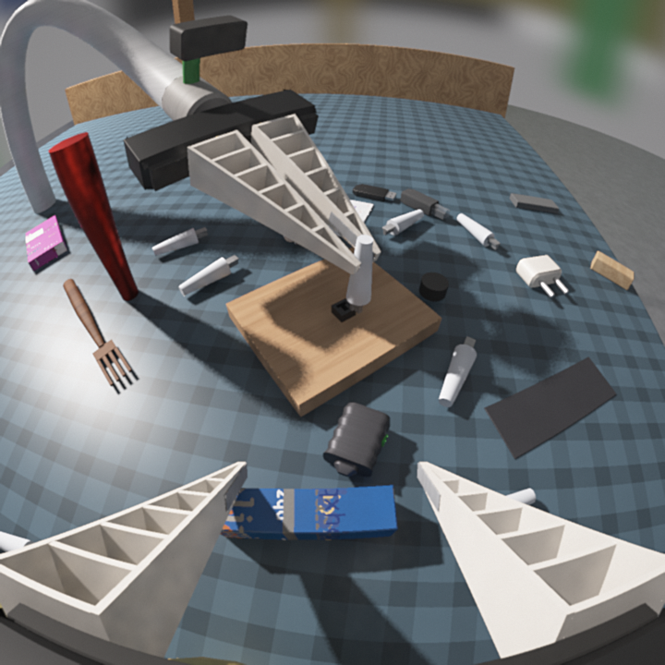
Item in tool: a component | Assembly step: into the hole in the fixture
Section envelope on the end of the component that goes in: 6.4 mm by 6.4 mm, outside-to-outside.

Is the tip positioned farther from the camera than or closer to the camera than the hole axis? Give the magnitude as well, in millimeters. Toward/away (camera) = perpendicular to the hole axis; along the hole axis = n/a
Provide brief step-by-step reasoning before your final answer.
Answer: Tip at (357, 310), hole at (343, 306)
Gap along the axis ≈ 2.9 mm
Pushed straight in, it lands at (356, 313)
Its miss has a component of 6.0 px closer to the camera
Scale that way ≈ 1.14 px/mm
Offset = 6.0 / 1.14 = 5.3 mm
Answer: closer, 5.3 mm
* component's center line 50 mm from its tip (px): (364, 243)
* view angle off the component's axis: 46°
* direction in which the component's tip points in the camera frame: [-0.04, 0.67, 0.75]
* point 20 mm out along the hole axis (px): (344, 283)
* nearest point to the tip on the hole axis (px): (343, 303)
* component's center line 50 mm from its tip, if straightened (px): (361, 244)
